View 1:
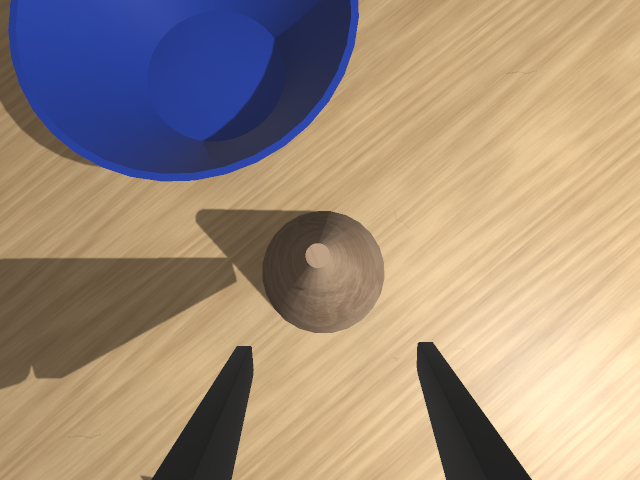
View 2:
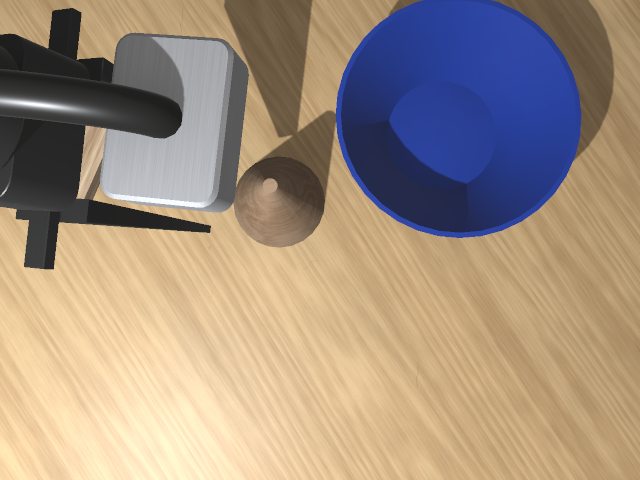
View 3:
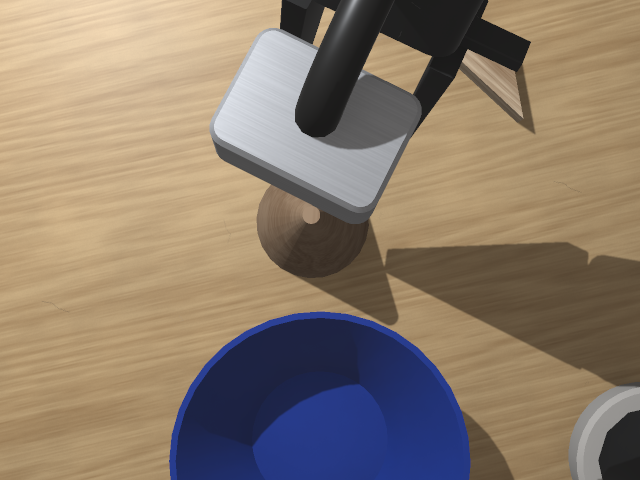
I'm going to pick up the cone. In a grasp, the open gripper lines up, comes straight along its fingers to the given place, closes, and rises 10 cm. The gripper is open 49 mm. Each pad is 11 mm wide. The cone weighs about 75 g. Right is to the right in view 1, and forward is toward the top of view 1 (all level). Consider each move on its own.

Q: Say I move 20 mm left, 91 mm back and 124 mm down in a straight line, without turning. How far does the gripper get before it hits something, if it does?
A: About 135 mm

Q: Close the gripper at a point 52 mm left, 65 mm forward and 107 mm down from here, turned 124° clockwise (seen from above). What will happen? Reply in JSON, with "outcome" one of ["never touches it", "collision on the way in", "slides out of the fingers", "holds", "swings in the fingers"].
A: {"outcome": "collision on the way in"}

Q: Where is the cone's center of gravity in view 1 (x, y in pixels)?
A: [322, 267]
